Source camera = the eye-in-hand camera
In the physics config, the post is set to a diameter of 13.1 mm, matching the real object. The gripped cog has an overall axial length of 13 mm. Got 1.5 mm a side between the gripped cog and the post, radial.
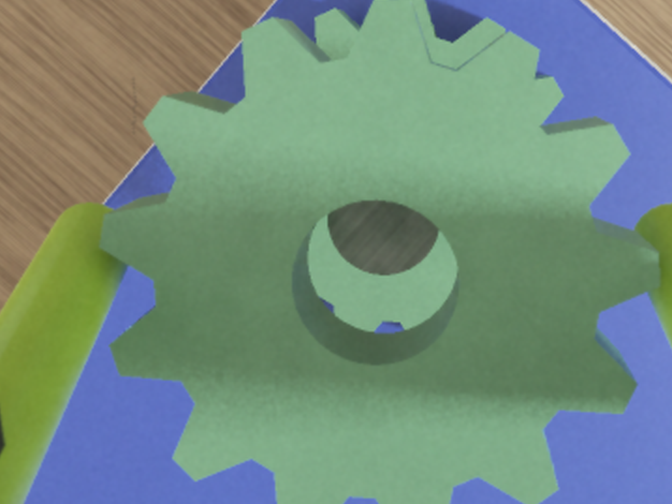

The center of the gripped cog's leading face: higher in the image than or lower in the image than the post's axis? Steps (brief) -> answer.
Leading end at (382, 259), post at (383, 219)
Gap along the axis ≈ 10.4 mm
Pushed straight on, it lands at (388, 242)
Its miss has a component of 22.5 px down in the image
Scale that way ≈ 8.54 px/mm
Offset = 22.5 / 8.54 = 2.6 mm
Answer: Lower
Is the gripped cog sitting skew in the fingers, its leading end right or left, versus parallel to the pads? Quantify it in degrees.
3° right
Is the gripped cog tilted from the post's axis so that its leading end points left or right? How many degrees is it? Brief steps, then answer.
Leading end at (382, 259)
10 mm back along its center line: (376, 277)
If it were straight, that would be at (376, 278)
The difference has a component of 0.7 px right
At about 10.17 px/mm, that's 0.7 / 10.17 = 0.1 mm
Its back end leans asin(0.1 / 10) = 1° that way, so its leading end points left
Answer: 1° left
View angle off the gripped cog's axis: 11°
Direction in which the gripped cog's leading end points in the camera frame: [0.06, -0.13, 0.99]
